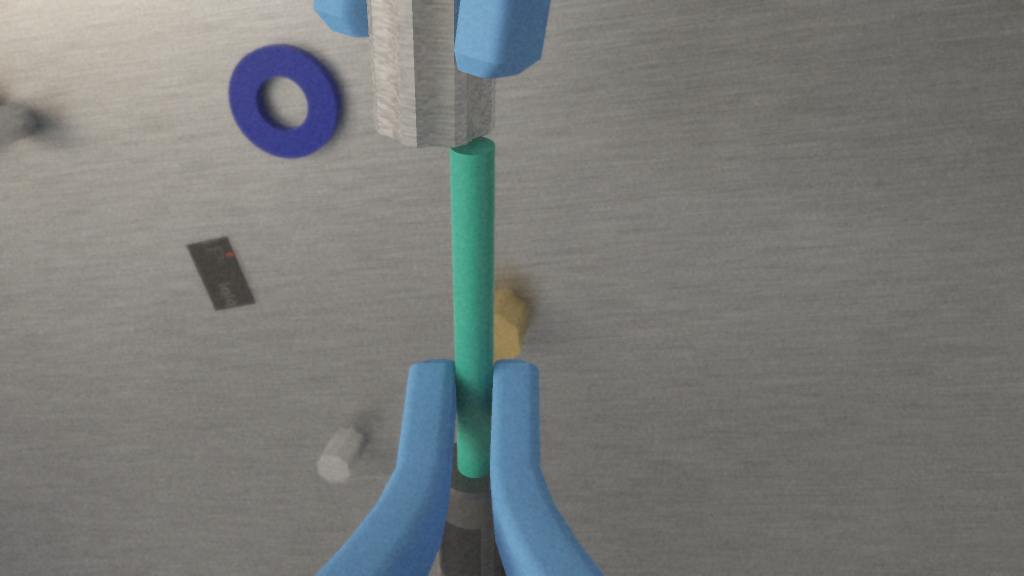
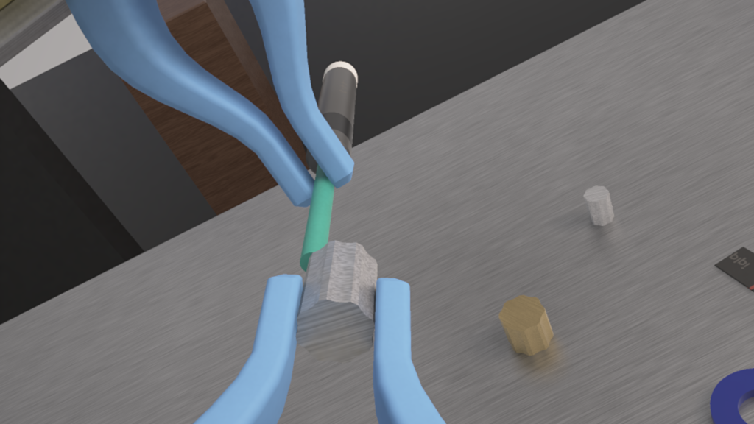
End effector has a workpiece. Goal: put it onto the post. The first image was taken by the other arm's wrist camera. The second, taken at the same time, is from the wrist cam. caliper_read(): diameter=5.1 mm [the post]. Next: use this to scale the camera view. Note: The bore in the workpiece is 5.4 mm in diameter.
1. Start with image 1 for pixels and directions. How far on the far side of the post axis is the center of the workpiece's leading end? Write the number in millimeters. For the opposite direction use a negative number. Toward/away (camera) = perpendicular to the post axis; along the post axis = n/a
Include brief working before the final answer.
Image 1: leading end at (434, 122), post at (472, 145)
Image 2: leading end at (342, 269), post at (312, 263)
Let g be the gap along the axis, d the offset away from image 1's camera, and s the offset to the right in image 1
s ≈ -4.2 mm
In image 1 it looks 2.6 mm out along the axis: 0.9 g + 0.43 d + 0.01 s = 2.6
In image 2 it looks 6.1 mm across the axis (right is positive): 0.73 d - 0.68 s = 6.1
Solving: g = 0.8 mm, d = 4.4 mm
Answer: 4.4

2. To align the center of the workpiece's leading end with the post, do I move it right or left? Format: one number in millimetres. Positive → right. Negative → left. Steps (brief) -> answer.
Leading end at (434, 122), post at (472, 145)
Gap along the axis ≈ 0.8 mm
Pushed straight on, it lands at (435, 129)
Its miss has a component of 36.9 px left
Scale that way ≈ 8.73 px/mm
Offset = 36.9 / 8.73 = 4.2 mm
Answer: 4.2

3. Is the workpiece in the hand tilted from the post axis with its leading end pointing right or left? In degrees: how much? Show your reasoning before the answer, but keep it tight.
Leading end at (434, 122)
10 mm back along its center line: (433, 38)
If it were straight, that would be at (432, 38)
The difference has a component of 1.2 px right
At about 9.15 px/mm, that's 1.2 / 9.15 = 0.1 mm
Its back end leans asin(0.1 / 10) = 1° that way, so its leading end points left
Answer: 1° left

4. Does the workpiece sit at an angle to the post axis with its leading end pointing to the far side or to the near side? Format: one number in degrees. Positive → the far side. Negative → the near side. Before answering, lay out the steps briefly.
If it were straight, the workpiece would be seen about 66° from end-on
It's seen about 65° from end-on
Its back end leans 66 - 65 = 1° to the near side, so its leading end points to the far side
Answer: 1

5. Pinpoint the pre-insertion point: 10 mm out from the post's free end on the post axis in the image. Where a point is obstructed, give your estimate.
(471, 59)

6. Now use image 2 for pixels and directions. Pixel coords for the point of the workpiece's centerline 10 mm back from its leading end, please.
(339, 299)

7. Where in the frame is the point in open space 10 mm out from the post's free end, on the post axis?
(308, 292)

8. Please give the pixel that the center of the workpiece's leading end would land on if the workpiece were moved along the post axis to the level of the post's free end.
(342, 267)
